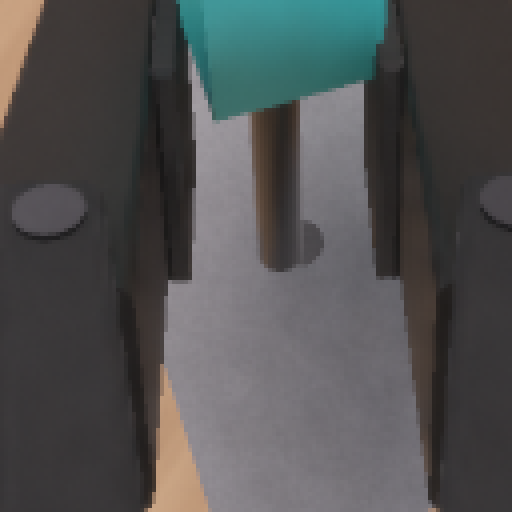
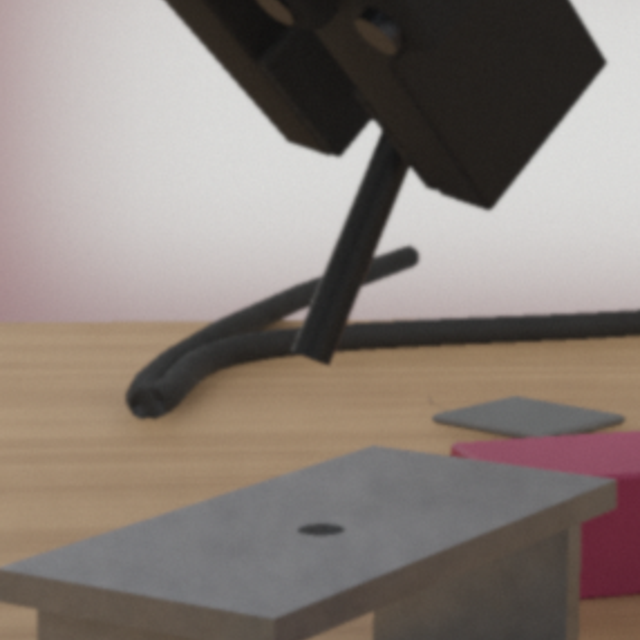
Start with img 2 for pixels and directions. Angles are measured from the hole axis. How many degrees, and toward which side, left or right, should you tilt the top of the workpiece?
22 degrees, left

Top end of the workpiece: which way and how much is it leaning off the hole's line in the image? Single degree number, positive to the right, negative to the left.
22°

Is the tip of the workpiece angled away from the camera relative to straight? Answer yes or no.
no

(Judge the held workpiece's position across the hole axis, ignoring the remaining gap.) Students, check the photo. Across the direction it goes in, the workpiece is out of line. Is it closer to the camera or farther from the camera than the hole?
Closer

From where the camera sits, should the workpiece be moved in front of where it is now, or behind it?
behind

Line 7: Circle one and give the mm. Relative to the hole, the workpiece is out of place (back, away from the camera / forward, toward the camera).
Forward, toward the camera, 1.1 mm

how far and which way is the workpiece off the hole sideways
1.3 mm left
